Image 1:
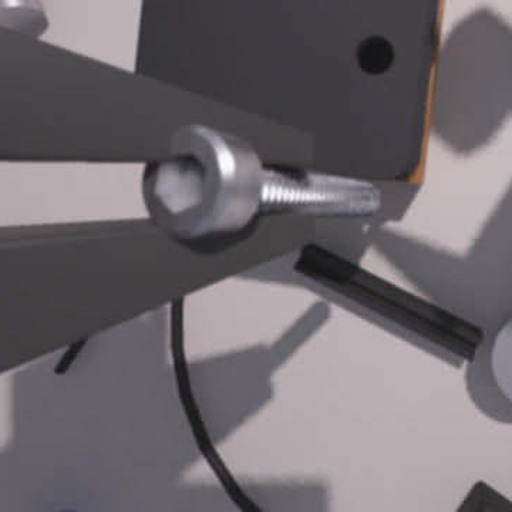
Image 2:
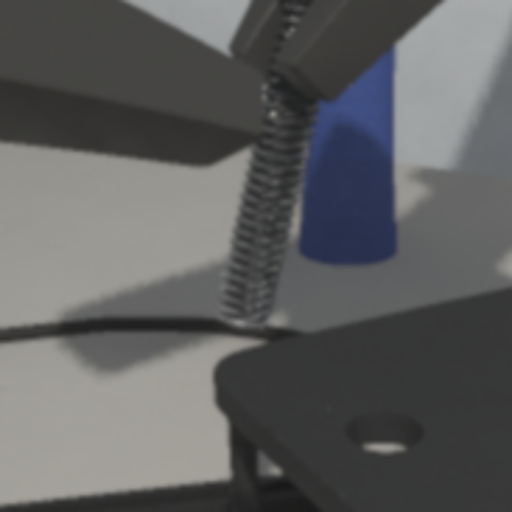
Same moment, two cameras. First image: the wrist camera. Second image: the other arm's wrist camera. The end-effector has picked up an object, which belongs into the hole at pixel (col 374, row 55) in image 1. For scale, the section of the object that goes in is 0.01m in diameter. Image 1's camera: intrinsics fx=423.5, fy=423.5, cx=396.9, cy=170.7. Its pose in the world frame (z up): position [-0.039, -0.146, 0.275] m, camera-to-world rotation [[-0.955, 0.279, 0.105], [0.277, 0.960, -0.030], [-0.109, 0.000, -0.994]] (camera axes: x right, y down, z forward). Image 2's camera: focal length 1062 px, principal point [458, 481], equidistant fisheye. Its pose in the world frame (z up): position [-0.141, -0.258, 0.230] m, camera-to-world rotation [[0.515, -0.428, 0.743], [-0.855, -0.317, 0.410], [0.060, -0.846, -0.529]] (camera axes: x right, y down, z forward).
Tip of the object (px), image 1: [364, 200]
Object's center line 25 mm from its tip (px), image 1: [323, 195]
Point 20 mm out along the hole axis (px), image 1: [361, 32]
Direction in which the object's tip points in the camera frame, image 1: [0.30, 0.10, 0.95]
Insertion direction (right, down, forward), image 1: [0.11, 0.00, 0.99]
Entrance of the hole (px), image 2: [384, 430]
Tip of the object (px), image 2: [242, 317]
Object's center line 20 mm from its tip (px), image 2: [266, 207]
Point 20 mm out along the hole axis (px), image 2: [388, 301]
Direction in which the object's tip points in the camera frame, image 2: [-0.27, 0.84, 0.46]
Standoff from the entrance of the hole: 2.6 mm
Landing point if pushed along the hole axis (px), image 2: [243, 331]
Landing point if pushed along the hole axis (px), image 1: [366, 199]

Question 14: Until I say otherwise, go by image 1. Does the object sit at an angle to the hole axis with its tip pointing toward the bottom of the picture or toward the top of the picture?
Down

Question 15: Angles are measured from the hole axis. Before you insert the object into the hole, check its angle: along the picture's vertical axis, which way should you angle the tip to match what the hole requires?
Up

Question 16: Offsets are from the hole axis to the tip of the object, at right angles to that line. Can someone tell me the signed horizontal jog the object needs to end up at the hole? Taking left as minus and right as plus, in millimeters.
+2.5 mm

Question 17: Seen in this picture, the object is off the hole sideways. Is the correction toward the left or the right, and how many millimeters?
Toward the right, 2.5 mm

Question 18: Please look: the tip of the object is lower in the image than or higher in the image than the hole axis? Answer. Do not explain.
Lower

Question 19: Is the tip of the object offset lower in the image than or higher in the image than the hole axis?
Lower

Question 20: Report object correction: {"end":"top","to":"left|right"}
{"end":"top","to":"right"}

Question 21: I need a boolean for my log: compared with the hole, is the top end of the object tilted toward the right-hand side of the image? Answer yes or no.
no

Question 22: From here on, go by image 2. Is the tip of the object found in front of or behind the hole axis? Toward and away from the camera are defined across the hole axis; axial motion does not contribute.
Behind

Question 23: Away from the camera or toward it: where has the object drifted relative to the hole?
Away from it

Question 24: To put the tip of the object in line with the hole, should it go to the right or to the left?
Right

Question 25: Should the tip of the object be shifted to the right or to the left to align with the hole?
Right

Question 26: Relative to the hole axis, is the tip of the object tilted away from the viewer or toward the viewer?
Toward

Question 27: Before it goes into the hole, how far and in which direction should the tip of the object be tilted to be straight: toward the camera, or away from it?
2° away from the camera
